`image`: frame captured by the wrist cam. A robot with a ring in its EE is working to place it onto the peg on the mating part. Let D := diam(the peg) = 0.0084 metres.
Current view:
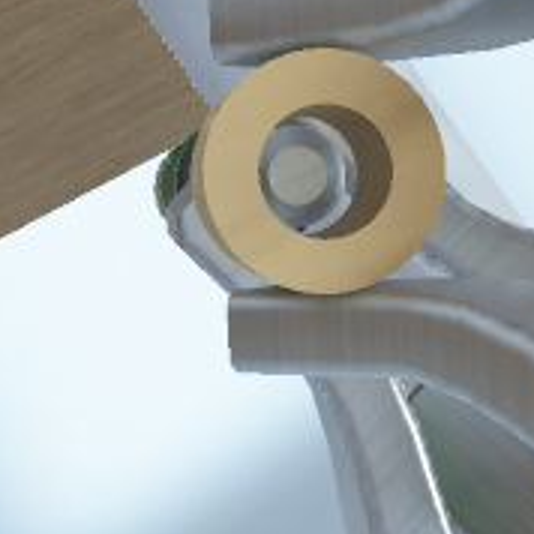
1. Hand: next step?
It's lined up and straight, so guide it straight on.
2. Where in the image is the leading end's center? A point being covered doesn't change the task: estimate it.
(298, 175)
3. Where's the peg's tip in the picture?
(298, 175)
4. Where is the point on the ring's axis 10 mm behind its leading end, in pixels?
(313, 173)
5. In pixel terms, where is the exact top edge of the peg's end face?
(297, 146)
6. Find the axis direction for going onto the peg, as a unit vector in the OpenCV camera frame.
[-0.16, -0.05, 0.98]
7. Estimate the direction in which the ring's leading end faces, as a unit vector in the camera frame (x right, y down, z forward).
[-0.16, -0.05, 0.98]
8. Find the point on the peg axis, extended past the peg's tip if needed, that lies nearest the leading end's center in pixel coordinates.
(298, 175)
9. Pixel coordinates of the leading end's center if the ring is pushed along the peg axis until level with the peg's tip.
(298, 175)
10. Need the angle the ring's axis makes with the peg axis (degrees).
0
